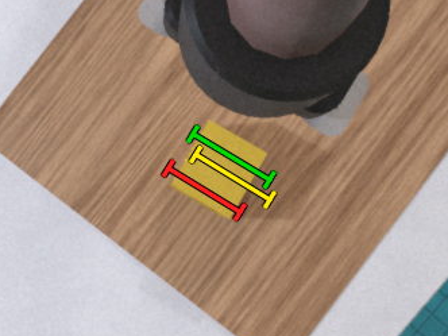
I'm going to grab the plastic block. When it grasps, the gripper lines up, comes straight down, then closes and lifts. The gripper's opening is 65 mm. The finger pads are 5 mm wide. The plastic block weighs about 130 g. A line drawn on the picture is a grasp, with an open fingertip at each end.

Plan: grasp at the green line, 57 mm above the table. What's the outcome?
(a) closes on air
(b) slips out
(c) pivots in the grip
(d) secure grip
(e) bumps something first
a
